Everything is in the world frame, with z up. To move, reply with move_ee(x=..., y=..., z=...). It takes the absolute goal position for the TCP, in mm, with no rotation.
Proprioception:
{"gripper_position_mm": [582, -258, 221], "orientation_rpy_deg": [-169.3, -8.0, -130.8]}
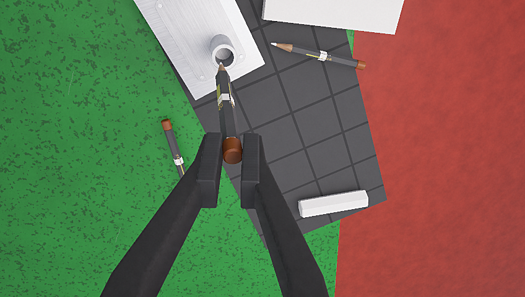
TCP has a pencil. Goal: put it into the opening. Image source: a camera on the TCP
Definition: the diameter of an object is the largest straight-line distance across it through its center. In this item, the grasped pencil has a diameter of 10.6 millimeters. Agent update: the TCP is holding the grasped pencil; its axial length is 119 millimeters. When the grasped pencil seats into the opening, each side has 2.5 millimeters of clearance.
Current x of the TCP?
582
